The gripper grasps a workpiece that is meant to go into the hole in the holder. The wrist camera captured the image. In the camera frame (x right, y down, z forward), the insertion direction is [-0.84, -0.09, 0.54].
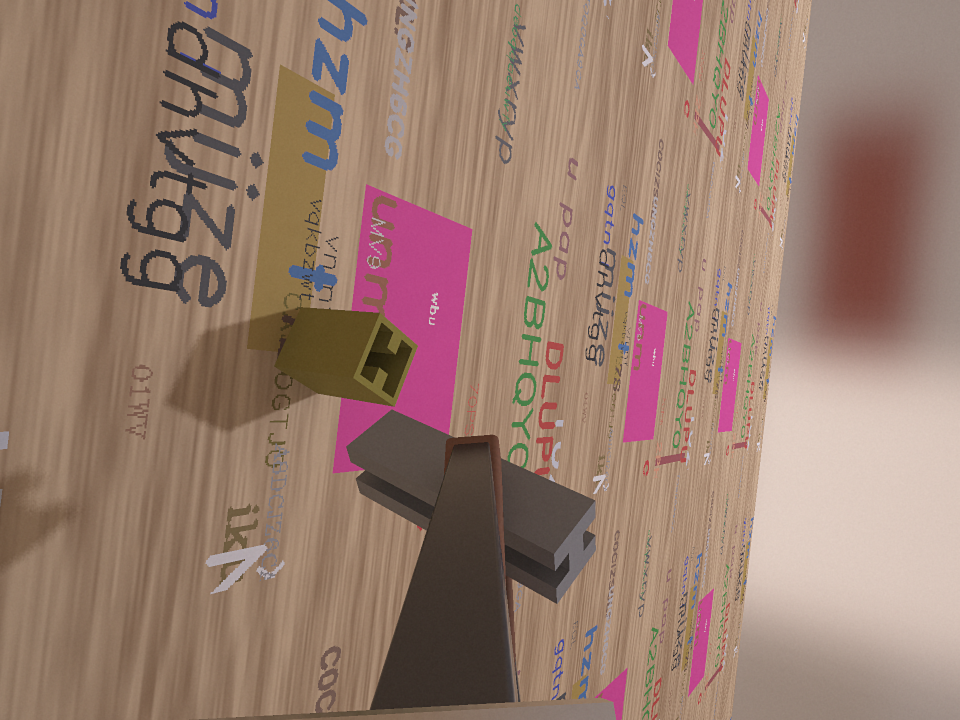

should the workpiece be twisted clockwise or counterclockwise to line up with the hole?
counterclockwise
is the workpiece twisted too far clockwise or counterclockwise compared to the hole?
clockwise
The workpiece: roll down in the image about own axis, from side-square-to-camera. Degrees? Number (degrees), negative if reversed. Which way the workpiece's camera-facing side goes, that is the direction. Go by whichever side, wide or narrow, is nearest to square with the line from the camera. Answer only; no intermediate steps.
-33.9
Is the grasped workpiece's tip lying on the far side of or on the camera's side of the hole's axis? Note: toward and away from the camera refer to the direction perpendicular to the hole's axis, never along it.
Camera's side
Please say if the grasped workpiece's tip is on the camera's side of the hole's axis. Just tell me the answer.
Yes
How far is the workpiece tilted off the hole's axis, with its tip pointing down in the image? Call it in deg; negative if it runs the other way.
-11.1
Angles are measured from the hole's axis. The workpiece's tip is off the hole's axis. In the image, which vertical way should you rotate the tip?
Down
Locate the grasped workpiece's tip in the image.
[375, 451]
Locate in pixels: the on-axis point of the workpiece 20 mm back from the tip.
[467, 497]
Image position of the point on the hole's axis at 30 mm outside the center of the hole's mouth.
[516, 376]
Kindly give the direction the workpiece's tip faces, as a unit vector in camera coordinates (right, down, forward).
[-0.79, -0.28, 0.54]
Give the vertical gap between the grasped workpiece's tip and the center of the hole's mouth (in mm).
13.1
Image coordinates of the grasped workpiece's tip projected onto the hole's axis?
[440, 367]
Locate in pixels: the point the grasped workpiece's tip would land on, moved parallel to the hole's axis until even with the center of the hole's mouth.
[321, 439]
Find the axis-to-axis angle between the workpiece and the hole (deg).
11.1
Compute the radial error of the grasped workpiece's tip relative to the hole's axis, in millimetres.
21.8
